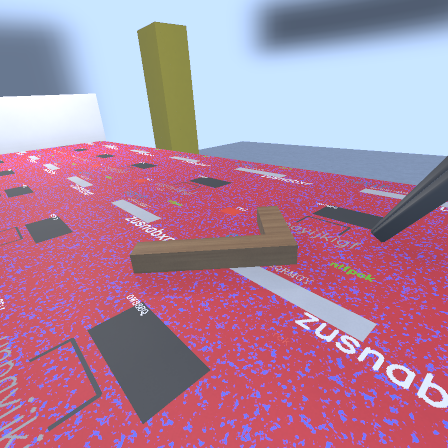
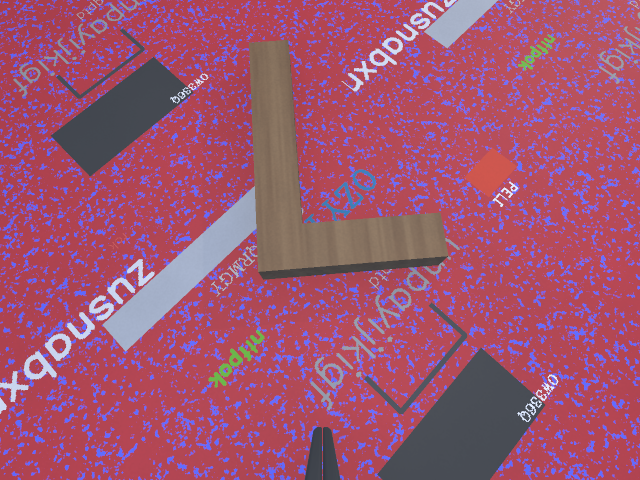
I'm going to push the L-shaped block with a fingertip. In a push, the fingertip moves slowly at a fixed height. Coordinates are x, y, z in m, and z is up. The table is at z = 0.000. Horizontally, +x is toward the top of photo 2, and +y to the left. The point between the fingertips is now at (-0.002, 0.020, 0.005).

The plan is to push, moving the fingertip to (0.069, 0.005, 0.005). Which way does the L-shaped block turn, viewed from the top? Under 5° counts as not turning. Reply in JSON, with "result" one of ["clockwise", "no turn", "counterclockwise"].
{"result": "counterclockwise"}
